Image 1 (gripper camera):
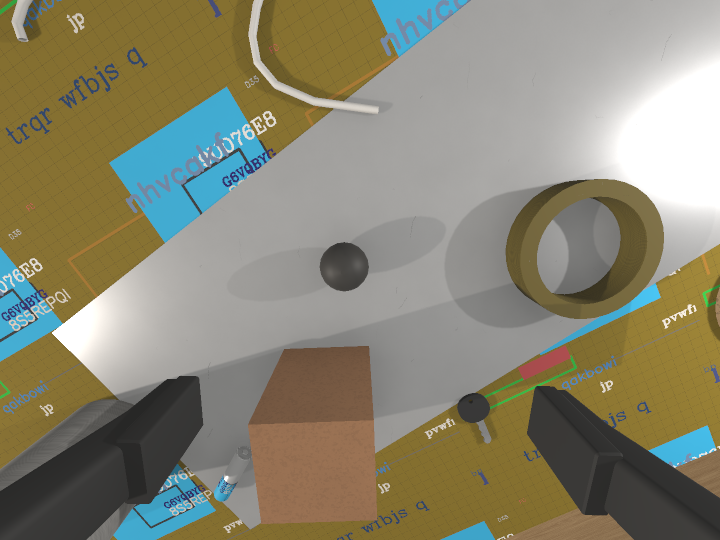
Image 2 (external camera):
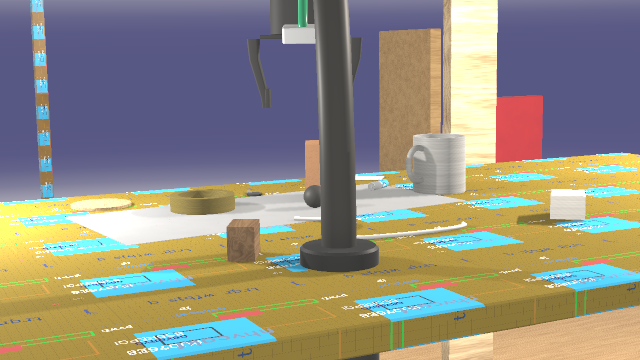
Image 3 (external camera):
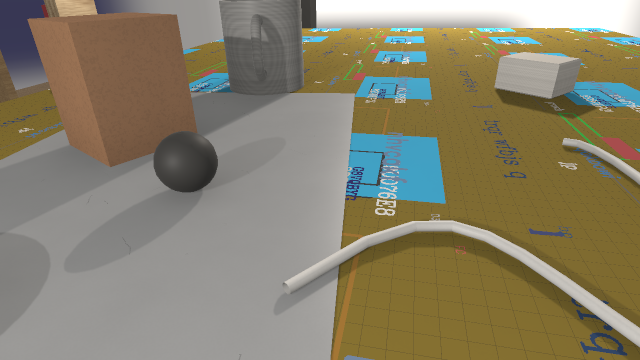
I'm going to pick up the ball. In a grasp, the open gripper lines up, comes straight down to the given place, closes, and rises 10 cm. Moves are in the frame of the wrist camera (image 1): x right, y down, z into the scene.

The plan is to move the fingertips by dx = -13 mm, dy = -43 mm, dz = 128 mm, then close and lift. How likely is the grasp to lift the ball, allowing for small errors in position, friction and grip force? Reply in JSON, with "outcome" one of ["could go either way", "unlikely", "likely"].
{"outcome": "likely"}

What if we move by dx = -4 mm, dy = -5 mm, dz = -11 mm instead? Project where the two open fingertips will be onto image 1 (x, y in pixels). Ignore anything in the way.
(171, 398) and (535, 408)

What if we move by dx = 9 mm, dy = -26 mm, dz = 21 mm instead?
(251, 313) and (526, 321)

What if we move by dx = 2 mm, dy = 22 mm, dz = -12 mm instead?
(189, 493) and (557, 502)

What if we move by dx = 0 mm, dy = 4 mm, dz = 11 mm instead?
(216, 400) and (514, 408)

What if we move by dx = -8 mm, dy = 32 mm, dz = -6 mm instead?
(168, 512) and (516, 520)

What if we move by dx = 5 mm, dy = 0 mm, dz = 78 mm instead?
(277, 346) and (468, 352)

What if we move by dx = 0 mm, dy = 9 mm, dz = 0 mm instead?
(202, 428) and (530, 436)

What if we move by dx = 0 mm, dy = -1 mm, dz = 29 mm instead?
(235, 370) and (493, 377)
